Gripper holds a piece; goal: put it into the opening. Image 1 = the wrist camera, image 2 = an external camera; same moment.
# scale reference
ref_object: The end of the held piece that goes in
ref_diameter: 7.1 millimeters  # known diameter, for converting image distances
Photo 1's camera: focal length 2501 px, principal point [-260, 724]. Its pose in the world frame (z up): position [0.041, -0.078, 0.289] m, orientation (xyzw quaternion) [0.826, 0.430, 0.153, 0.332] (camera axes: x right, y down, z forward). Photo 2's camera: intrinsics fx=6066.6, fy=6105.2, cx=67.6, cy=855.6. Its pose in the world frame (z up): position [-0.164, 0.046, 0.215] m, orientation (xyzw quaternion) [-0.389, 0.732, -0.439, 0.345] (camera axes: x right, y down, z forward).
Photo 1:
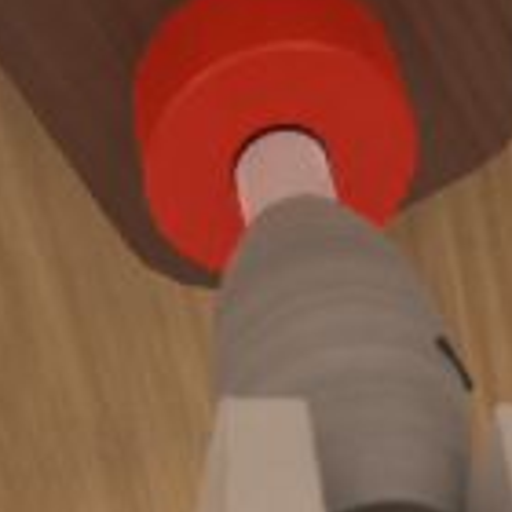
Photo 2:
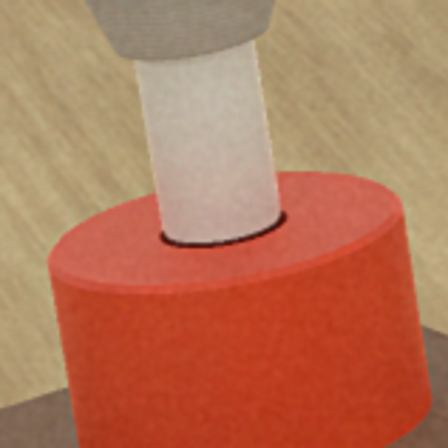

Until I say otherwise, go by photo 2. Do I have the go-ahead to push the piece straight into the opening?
Yes. It's lined up and straight, so slide it straight in.
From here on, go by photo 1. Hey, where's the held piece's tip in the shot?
[280, 169]
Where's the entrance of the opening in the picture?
[279, 166]
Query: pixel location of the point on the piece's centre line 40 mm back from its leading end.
[356, 475]
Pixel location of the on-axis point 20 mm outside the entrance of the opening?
[313, 306]
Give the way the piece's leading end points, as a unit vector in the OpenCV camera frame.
[0.03, -0.68, 0.73]
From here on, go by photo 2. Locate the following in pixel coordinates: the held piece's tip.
[222, 223]
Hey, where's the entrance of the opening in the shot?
[223, 227]
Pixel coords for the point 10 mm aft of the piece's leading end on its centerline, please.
[195, 60]
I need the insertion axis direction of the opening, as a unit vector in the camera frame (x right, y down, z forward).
[0.16, 0.91, 0.38]
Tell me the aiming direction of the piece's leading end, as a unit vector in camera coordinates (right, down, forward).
[0.17, 0.91, 0.37]
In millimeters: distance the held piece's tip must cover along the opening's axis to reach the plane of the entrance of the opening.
0.2 mm
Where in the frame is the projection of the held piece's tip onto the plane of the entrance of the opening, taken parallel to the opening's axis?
[222, 226]
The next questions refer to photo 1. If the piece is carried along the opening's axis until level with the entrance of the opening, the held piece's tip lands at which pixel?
[280, 168]
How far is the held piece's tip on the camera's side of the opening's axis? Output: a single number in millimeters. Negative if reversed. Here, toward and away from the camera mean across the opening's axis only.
-0.2
